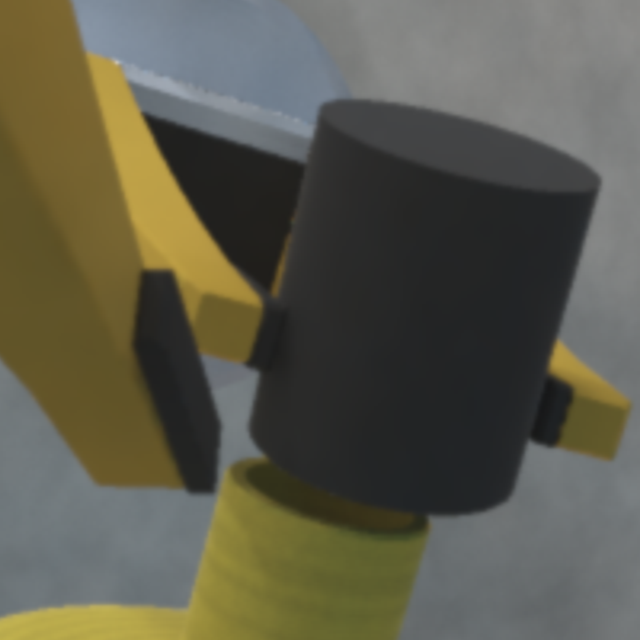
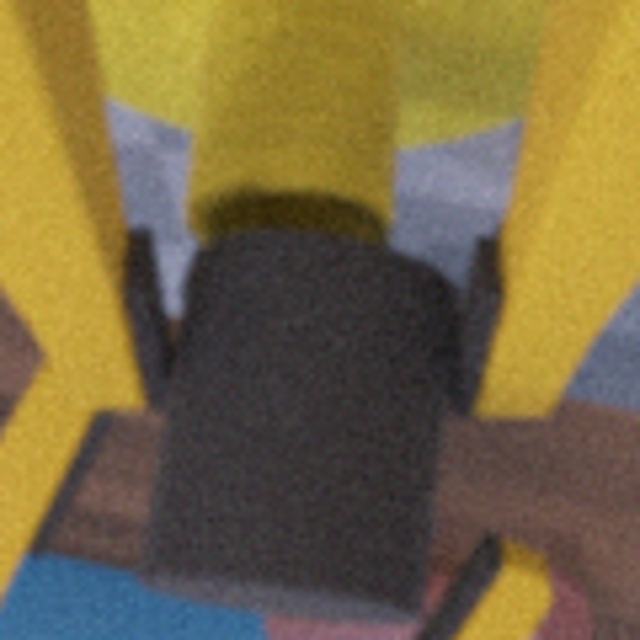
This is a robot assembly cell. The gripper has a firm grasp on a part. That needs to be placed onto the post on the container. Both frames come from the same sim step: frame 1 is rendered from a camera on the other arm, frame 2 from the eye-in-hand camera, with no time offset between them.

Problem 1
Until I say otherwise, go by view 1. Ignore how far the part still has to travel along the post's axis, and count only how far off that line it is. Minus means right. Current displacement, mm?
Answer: -3 mm

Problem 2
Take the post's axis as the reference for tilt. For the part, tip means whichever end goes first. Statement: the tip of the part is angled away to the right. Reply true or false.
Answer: true

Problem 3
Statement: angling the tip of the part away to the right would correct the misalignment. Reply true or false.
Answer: false

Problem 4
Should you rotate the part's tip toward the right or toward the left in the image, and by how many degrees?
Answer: Toward the left, 2°

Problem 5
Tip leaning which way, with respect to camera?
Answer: Away from the camera.

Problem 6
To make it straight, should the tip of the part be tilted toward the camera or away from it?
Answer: The tip should be tilted 6° toward the camera.

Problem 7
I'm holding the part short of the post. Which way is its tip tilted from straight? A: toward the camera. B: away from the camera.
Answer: B
